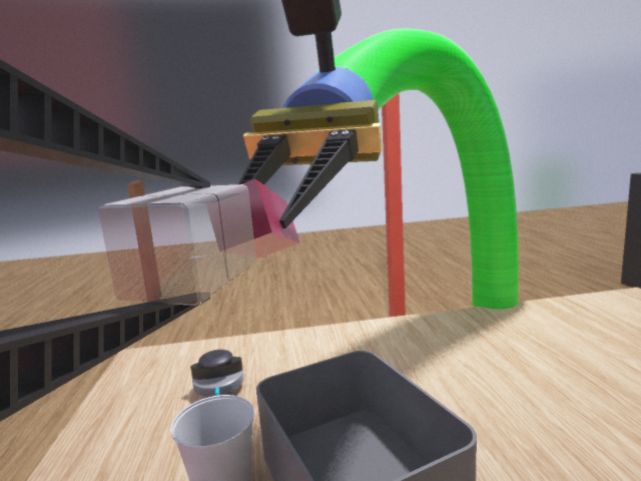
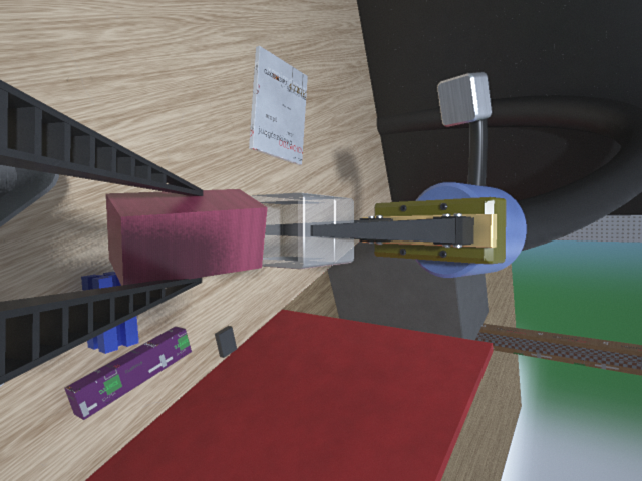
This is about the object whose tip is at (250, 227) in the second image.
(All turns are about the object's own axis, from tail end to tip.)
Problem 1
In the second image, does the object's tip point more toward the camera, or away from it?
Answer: away
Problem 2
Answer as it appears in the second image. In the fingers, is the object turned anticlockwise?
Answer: no
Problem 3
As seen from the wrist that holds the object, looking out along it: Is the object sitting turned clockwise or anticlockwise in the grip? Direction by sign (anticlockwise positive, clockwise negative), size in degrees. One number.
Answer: -21
